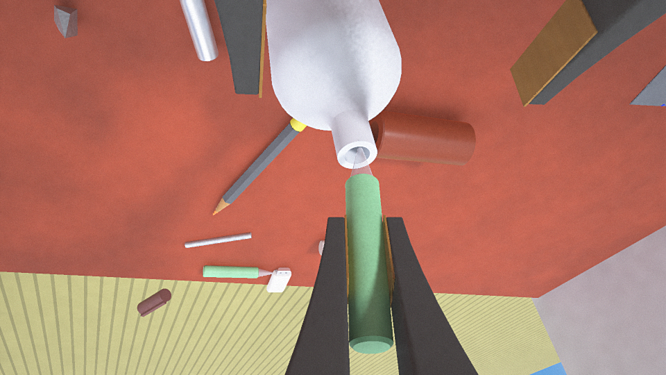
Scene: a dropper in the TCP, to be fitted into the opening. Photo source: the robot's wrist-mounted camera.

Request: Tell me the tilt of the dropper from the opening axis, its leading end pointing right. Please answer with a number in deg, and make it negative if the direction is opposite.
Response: 8
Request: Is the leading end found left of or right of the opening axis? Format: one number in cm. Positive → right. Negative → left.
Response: 0.2
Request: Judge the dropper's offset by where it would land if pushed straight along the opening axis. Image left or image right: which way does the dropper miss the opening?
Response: Image right
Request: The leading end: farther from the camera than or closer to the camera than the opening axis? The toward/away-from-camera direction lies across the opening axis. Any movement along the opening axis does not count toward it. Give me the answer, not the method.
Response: Closer
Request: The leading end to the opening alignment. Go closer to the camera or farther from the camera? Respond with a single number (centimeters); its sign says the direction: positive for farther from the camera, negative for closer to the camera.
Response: 0.5
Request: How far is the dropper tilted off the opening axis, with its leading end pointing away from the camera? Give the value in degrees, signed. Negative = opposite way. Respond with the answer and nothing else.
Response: 4
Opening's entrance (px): [357, 155]
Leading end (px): [359, 149]
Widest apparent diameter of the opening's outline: 26 px
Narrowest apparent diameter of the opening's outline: 17 px
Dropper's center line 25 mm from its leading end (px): [363, 201]
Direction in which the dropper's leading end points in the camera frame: [0.00, -0.77, 0.64]
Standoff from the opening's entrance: 0.2 cm
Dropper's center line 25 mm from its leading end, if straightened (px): [373, 202]
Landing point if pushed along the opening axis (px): [358, 145]
